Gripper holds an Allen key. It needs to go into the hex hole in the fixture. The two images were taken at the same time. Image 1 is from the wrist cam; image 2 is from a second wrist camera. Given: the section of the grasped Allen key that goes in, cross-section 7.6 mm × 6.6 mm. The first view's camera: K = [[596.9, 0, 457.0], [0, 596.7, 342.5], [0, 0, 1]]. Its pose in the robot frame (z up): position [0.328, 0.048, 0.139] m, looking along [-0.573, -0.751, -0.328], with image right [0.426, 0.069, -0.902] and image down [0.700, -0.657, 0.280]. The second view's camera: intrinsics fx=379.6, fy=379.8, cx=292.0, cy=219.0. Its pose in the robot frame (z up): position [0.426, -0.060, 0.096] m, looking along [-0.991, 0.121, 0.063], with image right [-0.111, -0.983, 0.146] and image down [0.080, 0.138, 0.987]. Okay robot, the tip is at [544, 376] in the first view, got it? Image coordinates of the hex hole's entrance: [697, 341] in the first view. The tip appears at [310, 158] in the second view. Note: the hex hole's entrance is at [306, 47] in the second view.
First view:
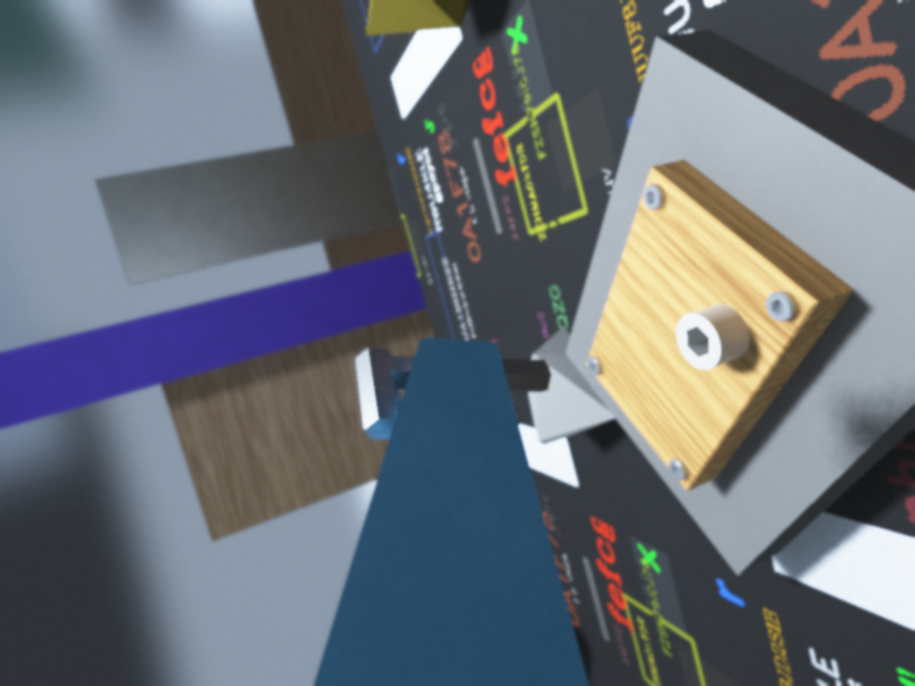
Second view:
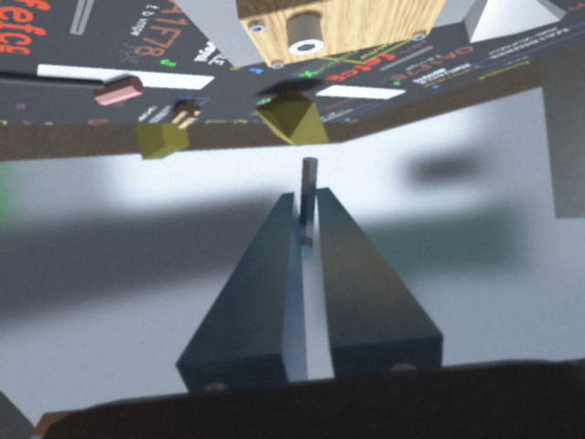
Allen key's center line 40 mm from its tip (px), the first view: [360, 373]
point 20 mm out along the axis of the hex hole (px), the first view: [631, 365]
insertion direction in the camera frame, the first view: [0.90, -0.28, 0.33]
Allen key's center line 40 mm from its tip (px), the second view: [305, 247]
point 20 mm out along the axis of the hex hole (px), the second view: [313, 97]
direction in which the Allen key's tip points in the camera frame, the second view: [0.04, -0.95, -0.31]
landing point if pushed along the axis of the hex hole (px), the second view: [295, 51]
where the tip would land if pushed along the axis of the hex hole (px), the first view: [698, 322]
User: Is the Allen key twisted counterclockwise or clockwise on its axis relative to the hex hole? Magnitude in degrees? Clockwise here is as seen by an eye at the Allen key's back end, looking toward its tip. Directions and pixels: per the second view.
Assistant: clockwise, 3°
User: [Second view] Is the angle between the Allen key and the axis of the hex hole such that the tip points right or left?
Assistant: right
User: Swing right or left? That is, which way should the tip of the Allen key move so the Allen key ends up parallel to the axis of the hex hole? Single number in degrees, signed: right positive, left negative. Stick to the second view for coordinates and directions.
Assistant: -12
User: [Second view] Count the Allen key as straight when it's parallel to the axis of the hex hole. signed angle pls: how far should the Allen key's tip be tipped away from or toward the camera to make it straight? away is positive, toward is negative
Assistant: +14°
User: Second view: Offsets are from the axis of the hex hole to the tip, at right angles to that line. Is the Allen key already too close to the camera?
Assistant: No
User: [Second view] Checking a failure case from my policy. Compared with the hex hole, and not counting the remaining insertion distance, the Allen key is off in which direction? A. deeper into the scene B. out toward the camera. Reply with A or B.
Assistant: A
